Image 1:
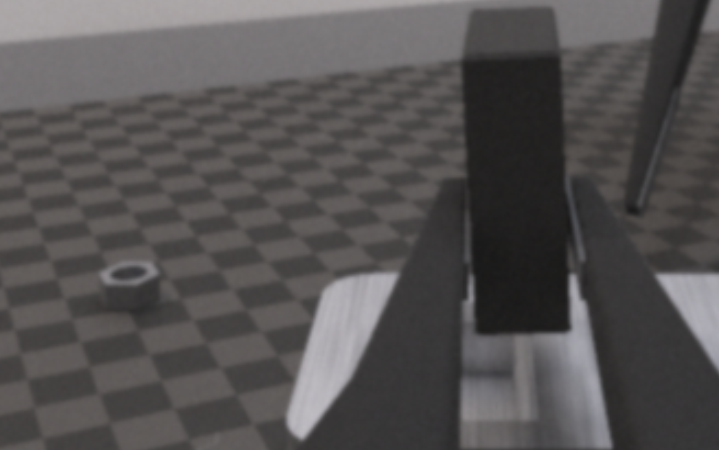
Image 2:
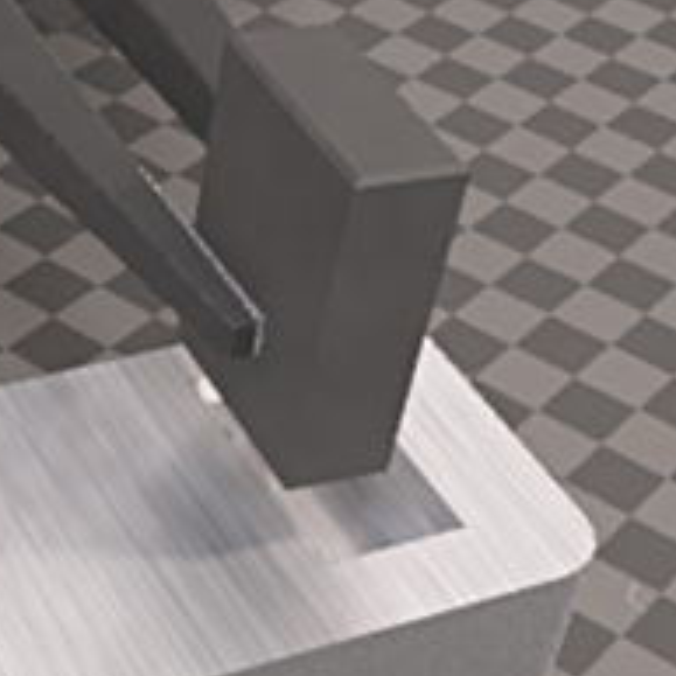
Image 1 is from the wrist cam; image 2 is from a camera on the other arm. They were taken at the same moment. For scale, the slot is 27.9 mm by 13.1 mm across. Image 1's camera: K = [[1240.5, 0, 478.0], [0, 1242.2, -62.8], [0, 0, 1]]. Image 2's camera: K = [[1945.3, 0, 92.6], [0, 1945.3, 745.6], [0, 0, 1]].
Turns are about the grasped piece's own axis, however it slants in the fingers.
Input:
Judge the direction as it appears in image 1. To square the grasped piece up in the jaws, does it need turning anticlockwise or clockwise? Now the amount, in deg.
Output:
anticlockwise, 1.7 deg

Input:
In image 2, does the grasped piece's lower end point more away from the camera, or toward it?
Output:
away

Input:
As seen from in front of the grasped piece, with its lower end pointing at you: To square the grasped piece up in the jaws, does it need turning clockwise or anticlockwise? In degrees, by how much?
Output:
clockwise, 1.7 deg

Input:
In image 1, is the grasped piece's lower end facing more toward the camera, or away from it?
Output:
away
